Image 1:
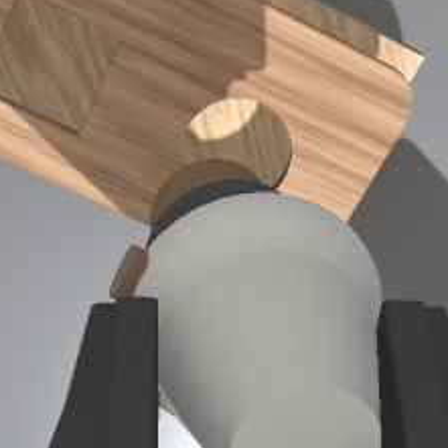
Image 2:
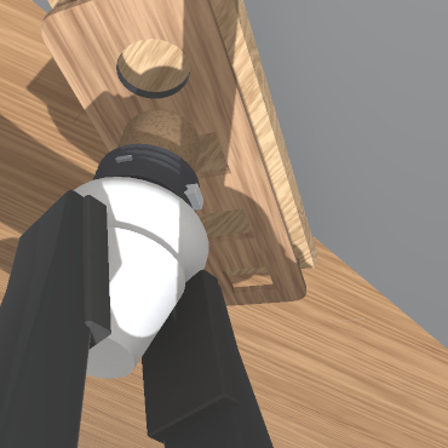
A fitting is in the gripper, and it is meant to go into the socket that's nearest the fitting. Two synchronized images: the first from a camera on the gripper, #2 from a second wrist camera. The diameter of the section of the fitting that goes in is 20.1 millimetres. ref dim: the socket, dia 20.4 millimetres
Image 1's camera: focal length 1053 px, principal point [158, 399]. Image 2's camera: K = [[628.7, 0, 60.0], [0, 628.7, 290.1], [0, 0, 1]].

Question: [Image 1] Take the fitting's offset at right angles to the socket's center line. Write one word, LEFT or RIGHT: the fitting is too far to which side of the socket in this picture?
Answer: LEFT
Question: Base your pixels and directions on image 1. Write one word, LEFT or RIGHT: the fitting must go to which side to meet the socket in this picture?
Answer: RIGHT
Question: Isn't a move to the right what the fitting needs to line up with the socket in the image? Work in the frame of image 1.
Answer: Yes
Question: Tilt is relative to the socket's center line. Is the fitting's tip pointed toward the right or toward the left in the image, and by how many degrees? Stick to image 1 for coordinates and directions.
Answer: Toward the left, 8°
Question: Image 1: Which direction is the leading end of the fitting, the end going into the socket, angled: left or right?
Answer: left
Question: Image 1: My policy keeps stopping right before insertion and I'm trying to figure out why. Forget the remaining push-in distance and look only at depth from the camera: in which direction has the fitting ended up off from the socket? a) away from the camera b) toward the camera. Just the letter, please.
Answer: a
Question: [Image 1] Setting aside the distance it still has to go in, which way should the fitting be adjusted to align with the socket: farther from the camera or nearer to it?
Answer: Nearer
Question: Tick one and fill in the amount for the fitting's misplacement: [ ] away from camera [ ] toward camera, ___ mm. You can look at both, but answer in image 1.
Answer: Away from camera, 1.7 mm
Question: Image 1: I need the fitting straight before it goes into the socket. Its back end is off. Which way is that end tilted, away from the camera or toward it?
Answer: Away from the camera.
